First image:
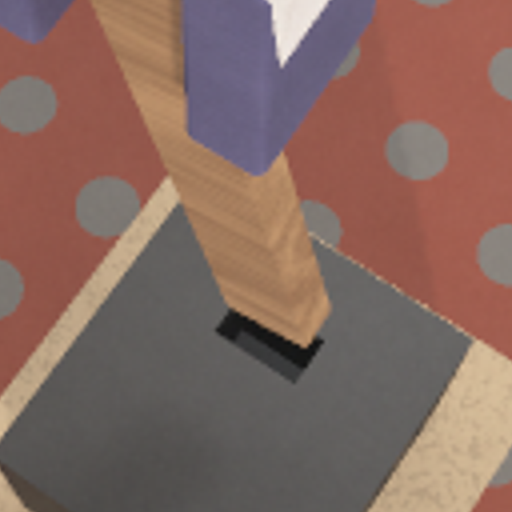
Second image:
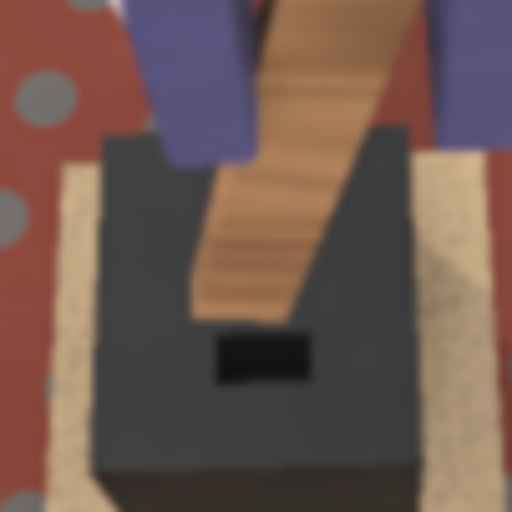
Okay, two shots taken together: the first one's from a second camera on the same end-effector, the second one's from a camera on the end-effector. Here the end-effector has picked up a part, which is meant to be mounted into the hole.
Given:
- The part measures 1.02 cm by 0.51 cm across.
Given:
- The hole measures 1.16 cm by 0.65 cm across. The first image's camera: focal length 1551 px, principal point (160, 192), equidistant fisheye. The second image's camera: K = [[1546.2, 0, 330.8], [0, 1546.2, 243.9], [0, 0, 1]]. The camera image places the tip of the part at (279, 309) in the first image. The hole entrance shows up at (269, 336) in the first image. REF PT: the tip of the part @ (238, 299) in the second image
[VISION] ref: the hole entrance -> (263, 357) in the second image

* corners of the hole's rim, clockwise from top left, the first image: (244, 289), (324, 341), (294, 384), (214, 331)
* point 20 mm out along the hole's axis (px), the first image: (275, 282)
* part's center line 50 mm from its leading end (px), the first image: (188, 66)
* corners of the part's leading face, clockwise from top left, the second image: (192, 277), (283, 279), (284, 322), (192, 320)
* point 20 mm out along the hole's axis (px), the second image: (249, 301)
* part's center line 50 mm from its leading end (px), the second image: (312, 77)
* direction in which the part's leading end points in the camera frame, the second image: [-0.17, 0.40, 0.90]
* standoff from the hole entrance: 16.8 mm
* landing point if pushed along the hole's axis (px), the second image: (250, 347)
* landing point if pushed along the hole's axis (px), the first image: (273, 352)

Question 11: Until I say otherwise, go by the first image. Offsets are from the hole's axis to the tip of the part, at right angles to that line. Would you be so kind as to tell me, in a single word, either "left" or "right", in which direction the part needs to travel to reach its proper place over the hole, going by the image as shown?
left

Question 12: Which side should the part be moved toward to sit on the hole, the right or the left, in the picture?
left

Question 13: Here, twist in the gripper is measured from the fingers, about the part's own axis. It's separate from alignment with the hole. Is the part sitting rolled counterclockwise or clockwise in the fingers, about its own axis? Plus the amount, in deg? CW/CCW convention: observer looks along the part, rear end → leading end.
0°

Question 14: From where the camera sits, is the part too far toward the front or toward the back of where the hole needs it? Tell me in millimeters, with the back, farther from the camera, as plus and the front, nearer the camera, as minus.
-1.9 mm

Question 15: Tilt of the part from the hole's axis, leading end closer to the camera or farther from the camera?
closer

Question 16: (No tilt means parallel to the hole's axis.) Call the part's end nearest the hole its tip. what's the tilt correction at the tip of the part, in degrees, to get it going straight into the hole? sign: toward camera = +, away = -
-4°

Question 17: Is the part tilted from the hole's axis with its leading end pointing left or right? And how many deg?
right, 11°

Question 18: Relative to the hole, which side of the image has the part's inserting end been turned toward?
Right

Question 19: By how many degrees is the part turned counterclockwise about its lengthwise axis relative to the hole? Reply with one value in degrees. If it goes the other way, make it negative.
+1
